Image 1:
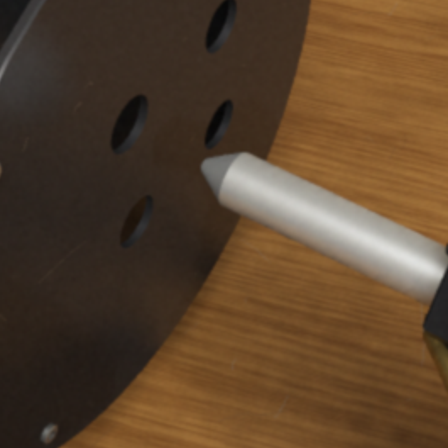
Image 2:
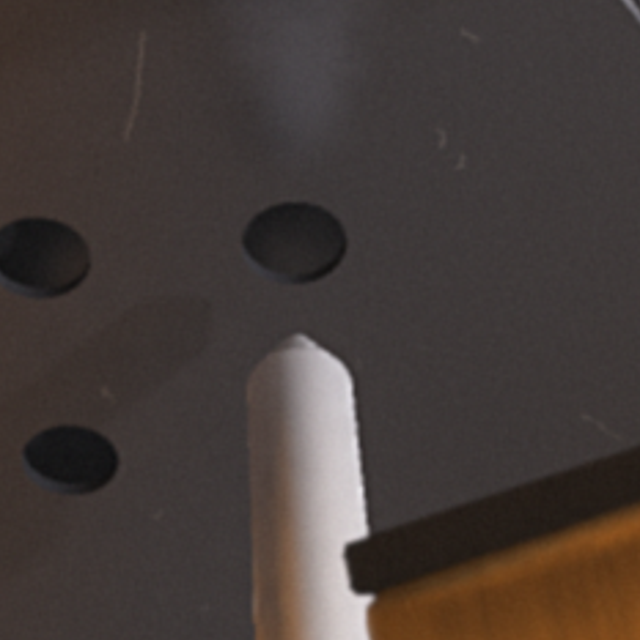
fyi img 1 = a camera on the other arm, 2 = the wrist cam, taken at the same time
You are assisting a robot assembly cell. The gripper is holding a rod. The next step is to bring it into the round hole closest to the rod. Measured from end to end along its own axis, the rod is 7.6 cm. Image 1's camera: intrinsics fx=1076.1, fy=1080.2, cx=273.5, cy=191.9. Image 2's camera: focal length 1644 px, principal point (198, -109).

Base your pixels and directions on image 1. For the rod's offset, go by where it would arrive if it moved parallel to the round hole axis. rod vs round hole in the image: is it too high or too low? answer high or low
low
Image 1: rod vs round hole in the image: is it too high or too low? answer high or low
low
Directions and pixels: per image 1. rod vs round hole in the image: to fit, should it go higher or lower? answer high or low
high
